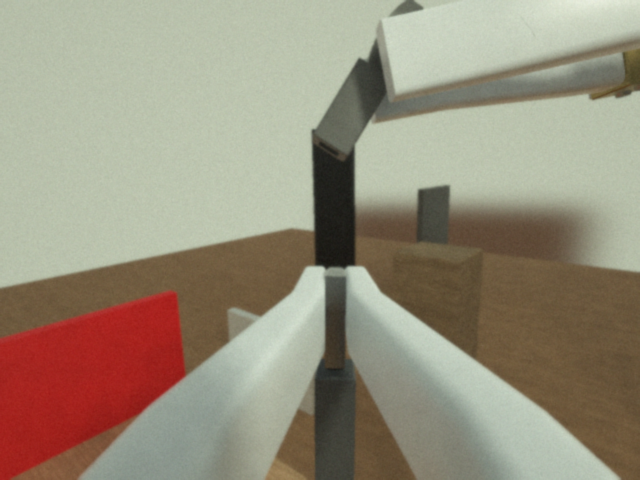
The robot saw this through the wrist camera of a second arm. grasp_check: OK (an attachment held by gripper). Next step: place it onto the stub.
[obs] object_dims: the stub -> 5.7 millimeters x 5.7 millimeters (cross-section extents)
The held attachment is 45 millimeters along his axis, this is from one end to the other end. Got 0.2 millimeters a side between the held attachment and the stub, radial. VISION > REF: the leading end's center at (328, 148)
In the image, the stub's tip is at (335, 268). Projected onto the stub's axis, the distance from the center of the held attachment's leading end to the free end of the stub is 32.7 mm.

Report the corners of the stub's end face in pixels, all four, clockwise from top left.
(330, 267), (341, 267), (341, 270), (330, 270)

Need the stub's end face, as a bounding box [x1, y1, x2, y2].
[330, 267, 341, 270]

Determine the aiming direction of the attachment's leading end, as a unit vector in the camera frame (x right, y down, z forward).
[-0.52, 0.85, 0.03]

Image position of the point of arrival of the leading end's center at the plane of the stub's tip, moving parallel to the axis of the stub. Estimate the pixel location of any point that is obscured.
(328, 264)

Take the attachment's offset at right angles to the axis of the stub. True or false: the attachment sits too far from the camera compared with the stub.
True

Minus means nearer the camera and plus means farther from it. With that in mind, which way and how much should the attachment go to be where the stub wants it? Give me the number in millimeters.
-4.8 mm

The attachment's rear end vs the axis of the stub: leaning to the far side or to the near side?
far side

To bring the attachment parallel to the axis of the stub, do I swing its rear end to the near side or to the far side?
near side

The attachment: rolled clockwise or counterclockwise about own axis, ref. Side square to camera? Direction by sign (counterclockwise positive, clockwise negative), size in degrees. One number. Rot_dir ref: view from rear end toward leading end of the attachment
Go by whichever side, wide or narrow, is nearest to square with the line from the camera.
-1

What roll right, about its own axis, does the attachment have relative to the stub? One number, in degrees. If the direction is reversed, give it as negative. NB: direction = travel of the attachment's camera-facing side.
4

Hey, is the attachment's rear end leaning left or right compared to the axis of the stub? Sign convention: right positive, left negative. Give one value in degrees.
31

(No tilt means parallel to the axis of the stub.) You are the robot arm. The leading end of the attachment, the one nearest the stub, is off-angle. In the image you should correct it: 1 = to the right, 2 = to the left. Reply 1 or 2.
1

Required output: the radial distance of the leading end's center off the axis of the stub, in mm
5.2 mm

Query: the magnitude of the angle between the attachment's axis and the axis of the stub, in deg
33°
